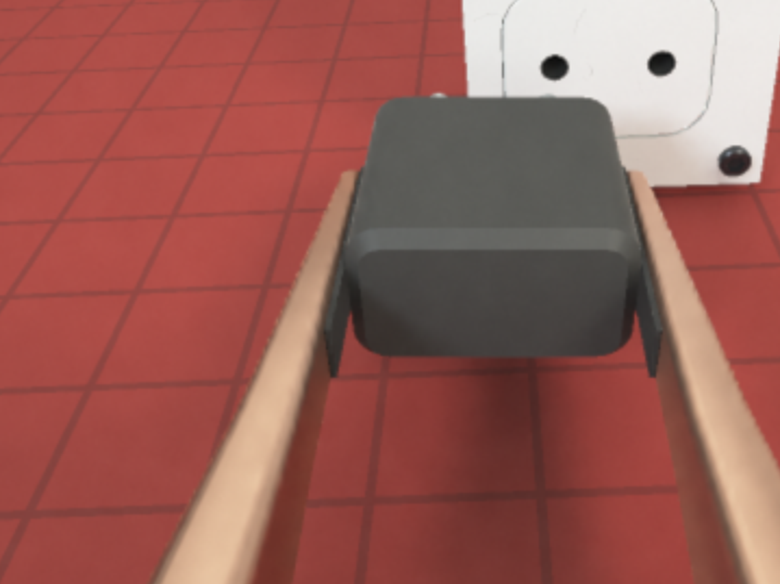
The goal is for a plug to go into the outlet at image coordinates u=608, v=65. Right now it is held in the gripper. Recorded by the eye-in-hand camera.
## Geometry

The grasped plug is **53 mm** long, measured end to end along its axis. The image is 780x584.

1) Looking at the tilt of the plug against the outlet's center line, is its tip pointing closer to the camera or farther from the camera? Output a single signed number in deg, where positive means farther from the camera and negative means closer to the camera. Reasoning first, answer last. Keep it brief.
If it were straight, the plug would be seen about 28° from end-on
It's seen about 28° from end-on
Its tail end leans 28 - 28 = 0°
=> 0

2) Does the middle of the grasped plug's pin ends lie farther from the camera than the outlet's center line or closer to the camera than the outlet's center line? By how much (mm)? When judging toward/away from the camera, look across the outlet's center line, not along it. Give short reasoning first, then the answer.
Tip at (493,103), outlet at (608,65)
Gap along the axis ≈ 6.1 mm
Pushed straight in, it lands at (493,87)
Its miss has a component of 6.7 px farther from the camera
Scale that way ≈ 5.01 px/mm
Offset = 6.7 / 5.01 = 1.3 mm
=> farther, 1.3 mm
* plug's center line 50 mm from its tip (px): (493,288)
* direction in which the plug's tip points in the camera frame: [0.00, -0.56, 0.83]
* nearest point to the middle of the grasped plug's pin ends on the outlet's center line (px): (611,81)
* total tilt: 0°
